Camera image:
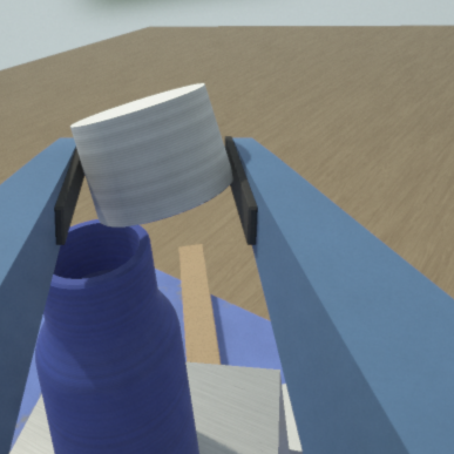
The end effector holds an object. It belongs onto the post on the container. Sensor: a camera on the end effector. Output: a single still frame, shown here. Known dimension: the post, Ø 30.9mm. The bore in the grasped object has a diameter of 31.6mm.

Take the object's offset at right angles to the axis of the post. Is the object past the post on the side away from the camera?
No
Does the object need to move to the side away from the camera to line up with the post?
Yes
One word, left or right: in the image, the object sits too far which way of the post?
right
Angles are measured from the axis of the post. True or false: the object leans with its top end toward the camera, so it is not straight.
False
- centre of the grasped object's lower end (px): (166, 196)
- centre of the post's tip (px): (92, 248)
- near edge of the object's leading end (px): (173, 216)
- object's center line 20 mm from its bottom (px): (142, 119)
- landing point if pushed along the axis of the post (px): (174, 249)
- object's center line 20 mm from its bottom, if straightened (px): (155, 120)
